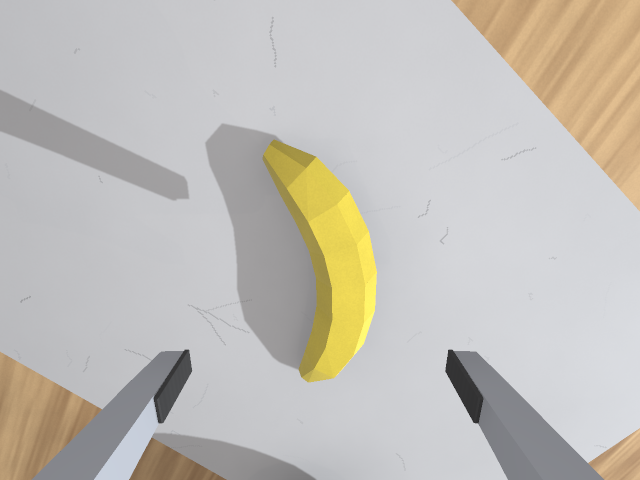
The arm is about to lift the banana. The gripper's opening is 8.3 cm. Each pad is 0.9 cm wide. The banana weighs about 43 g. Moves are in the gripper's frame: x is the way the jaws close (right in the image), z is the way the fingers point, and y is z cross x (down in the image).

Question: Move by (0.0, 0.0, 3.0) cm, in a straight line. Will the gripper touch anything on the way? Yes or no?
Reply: No

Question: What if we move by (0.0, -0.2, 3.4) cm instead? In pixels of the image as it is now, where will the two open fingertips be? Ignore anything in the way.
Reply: (221, 301) and (415, 301)

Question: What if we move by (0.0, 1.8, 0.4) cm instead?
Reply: (201, 394) and (435, 394)

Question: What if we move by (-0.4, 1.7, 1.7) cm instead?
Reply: (204, 367) and (414, 367)
